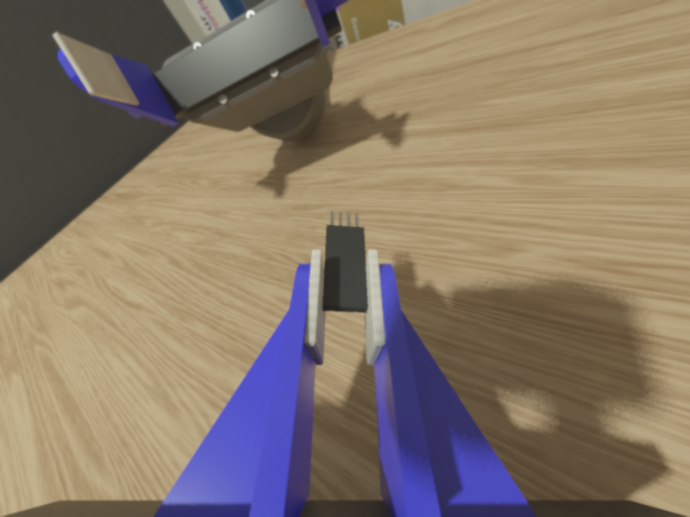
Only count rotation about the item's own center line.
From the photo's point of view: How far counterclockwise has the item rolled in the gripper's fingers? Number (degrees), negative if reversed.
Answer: -6

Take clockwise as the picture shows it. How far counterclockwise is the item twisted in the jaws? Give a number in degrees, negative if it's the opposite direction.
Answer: -6
